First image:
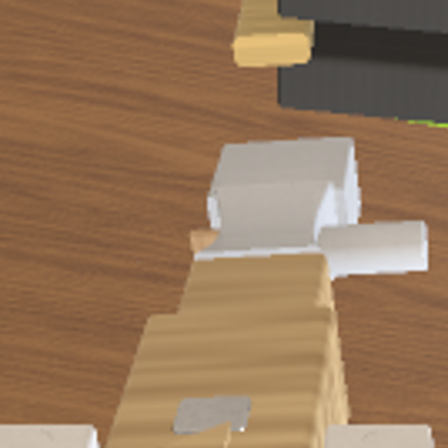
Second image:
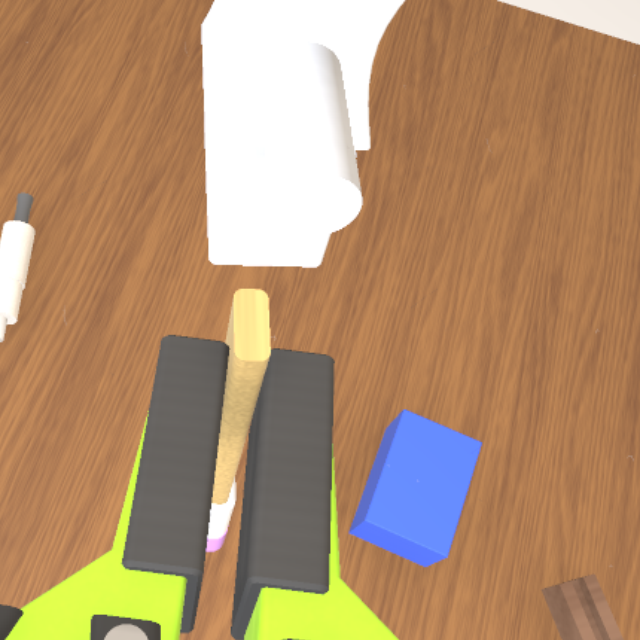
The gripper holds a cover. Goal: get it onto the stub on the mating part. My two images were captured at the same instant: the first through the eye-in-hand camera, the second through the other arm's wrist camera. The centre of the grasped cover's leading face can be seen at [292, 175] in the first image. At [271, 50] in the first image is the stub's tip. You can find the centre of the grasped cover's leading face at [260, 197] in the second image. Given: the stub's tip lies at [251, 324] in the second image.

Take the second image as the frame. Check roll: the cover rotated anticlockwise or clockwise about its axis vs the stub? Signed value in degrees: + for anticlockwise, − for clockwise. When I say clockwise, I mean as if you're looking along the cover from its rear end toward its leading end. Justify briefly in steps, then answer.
Across its leading end, its midline runs from [206, 195] to [313, 199]
Matched to the stub, that would run from [206, 194] to [313, 200]
So it's rolled about 1° anticlockwise
So: 1
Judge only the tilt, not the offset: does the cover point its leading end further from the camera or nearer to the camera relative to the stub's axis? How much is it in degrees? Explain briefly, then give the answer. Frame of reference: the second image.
If it were straight, the cover would be seen about 39° from end-on
It's seen about 42° from end-on
Its rear end leans 42 - 39 = 3° further from the camera, so its leading end points nearer to the camera
So: Nearer, 3°
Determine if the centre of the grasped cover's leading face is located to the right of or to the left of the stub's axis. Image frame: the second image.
Left
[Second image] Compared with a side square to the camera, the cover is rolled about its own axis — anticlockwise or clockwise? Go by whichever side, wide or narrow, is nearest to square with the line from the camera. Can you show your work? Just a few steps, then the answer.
Across its leading end, its midline runs from [206, 195] to [313, 199]
Square to the camera, that would run from [207, 187] to [313, 207]
So it's rolled about 12° anticlockwise
So: Anticlockwise
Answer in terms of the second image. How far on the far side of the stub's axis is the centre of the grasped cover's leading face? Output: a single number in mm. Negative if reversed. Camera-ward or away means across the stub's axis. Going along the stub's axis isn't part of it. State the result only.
-4.7
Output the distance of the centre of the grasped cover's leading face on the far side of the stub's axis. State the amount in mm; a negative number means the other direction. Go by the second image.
-4.7
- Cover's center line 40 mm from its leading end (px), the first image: [247, 377]
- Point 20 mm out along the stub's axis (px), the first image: [259, 119]
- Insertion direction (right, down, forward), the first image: [0.00, -0.57, 0.82]
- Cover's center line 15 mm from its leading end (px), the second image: [287, 56]
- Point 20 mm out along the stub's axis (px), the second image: [274, 225]
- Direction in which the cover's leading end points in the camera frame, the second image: [-0.09, 0.50, 0.86]
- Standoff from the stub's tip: 29.5 mm
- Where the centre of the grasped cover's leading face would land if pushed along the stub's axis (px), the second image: [229, 354]
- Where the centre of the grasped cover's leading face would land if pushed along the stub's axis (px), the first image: [306, 67]
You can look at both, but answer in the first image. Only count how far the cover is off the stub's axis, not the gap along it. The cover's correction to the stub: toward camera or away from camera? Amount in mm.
Toward camera, 1.6 mm.
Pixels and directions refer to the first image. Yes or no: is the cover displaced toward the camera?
No
